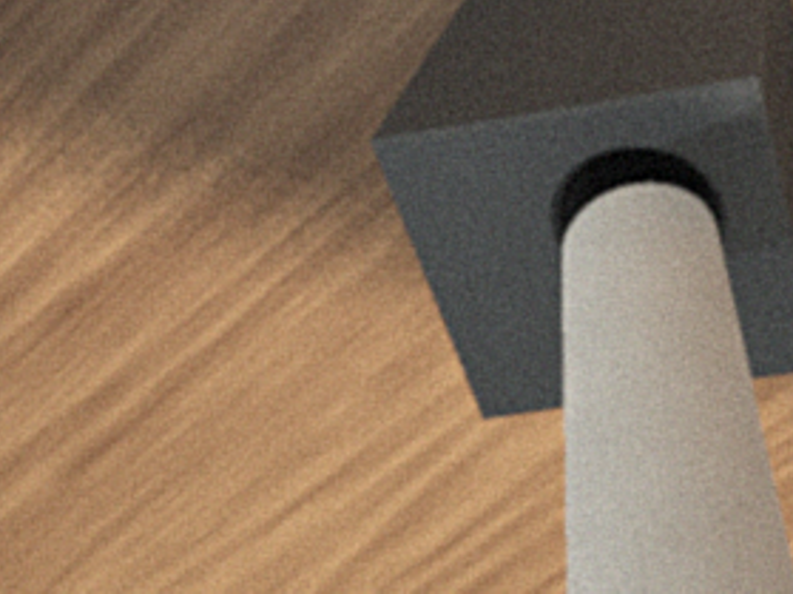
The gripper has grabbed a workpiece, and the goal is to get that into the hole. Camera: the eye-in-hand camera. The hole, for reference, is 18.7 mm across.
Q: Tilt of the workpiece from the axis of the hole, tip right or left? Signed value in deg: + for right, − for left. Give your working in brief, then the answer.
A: Tip at [640, 242]
30 mm back along its center line: [668, 474]
If it were straight, that would be at [591, 481]
The difference has a component of 74.4 px right
At about 11.79 px/mm, that's 74.4 / 11.79 = 6.3 mm
Its rear end leans asin(6.3 / 30) = 12° that way, so its tip points left
=> -12
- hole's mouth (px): [638, 219]
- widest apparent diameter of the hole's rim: 163 px
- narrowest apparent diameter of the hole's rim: 131 px
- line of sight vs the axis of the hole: 39°
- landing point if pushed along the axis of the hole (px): [644, 224]
